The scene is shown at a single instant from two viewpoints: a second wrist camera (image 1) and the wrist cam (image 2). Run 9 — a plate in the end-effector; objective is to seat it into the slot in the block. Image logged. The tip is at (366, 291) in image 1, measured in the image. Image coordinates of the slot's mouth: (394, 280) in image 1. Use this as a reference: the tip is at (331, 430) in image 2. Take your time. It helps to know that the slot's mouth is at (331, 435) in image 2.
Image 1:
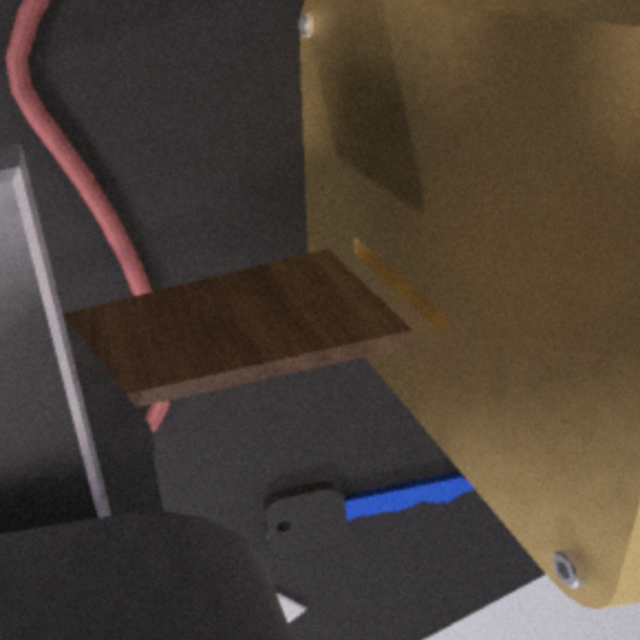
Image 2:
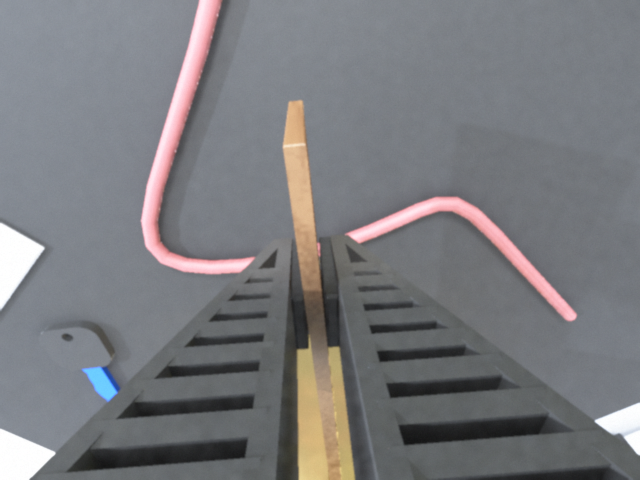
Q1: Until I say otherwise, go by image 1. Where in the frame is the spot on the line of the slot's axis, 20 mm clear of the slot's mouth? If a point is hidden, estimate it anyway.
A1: (269, 305)

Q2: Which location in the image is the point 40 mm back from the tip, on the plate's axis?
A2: (123, 348)

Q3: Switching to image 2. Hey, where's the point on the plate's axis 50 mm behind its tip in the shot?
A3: (315, 292)

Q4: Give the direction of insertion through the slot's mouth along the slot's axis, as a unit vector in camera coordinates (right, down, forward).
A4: [0.04, 0.86, 0.51]

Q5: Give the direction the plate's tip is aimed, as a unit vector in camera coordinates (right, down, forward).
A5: [0.08, 0.85, 0.51]

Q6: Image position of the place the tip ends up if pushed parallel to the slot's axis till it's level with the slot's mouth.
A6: (332, 440)

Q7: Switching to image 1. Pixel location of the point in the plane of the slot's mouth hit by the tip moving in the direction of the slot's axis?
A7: (399, 284)

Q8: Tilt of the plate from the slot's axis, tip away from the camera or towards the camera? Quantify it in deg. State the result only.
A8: towards, 1°

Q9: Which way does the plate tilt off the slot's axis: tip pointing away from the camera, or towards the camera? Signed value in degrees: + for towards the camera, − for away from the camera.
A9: 1

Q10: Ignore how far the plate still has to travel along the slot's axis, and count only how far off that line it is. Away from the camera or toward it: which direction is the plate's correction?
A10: Away from the camera.

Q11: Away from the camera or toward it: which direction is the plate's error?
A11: Toward the camera.
